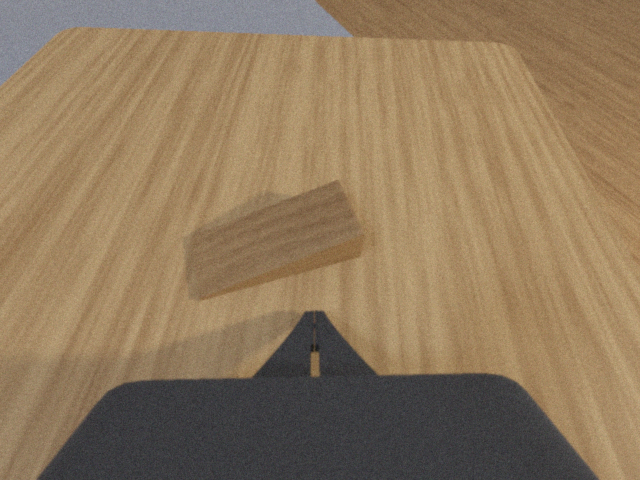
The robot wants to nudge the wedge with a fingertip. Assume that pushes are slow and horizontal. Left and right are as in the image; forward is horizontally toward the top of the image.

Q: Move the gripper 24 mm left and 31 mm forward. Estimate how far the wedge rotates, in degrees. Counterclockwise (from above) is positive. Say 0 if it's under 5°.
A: -17

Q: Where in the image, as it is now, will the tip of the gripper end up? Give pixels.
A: (269, 258)

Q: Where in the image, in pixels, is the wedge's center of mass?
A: (293, 235)
